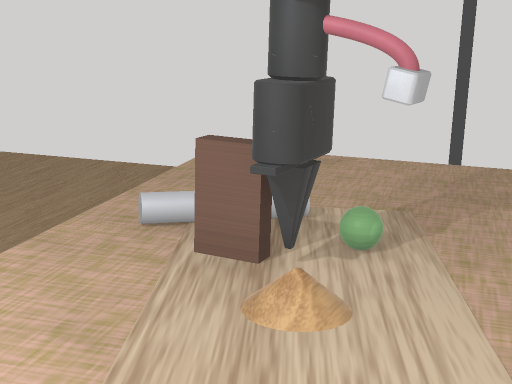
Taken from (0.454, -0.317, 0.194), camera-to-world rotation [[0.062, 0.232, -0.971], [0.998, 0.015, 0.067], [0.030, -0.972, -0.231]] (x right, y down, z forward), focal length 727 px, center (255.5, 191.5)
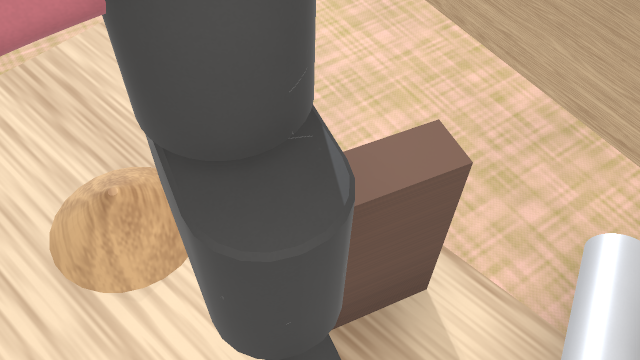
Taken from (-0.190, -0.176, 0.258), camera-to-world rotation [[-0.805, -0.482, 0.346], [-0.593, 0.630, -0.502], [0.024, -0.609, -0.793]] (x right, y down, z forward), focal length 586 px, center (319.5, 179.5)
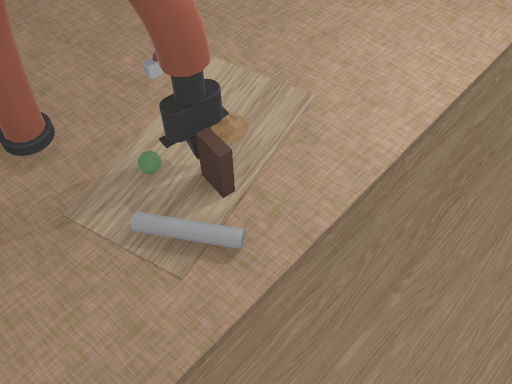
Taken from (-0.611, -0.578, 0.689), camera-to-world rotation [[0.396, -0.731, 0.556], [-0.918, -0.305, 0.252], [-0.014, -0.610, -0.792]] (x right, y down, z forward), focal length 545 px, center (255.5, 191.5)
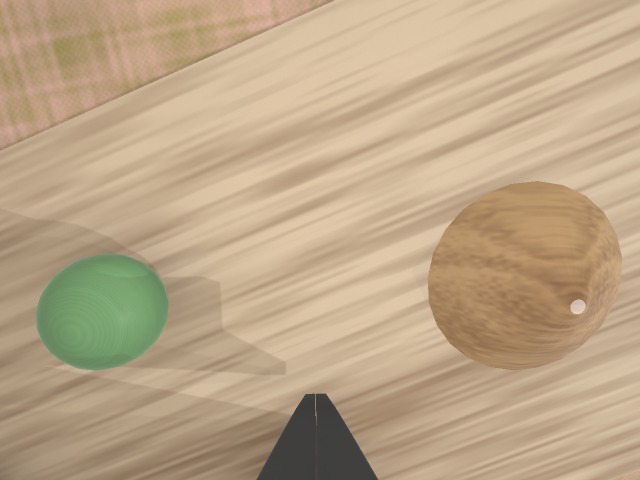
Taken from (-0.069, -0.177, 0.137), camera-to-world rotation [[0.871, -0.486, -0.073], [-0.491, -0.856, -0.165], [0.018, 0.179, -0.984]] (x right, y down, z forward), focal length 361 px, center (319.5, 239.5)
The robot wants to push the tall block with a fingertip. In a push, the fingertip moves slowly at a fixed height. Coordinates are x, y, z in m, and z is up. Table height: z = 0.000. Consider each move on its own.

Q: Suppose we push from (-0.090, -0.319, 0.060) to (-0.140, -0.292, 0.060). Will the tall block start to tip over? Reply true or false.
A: true

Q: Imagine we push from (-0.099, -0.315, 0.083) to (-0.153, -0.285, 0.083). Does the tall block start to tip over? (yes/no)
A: yes
